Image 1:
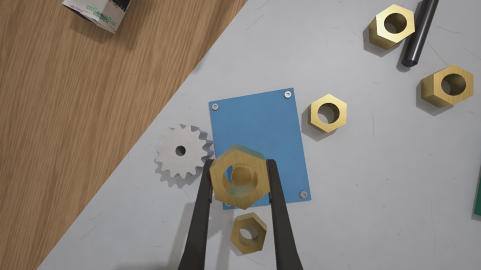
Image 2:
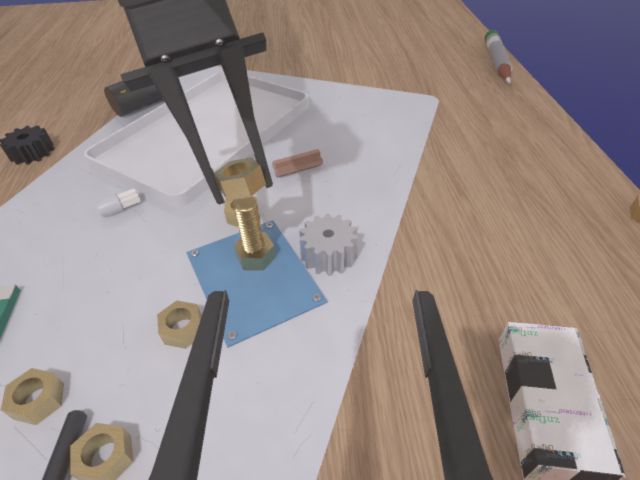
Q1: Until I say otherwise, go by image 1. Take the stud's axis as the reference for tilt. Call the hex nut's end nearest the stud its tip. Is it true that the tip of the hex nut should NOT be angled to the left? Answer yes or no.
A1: yes
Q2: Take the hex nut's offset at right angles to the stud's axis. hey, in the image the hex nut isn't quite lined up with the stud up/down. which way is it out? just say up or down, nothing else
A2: up
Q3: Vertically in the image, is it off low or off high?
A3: High
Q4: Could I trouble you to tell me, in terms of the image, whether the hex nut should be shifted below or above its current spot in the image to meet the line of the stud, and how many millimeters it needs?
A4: Below, 6 mm
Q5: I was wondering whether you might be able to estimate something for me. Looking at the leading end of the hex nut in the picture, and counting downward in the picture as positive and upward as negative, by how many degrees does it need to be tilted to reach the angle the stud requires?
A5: +12°
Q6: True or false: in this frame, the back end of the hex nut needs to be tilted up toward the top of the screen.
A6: True
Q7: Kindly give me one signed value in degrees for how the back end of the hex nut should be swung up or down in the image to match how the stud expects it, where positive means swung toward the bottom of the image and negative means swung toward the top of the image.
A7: -12°
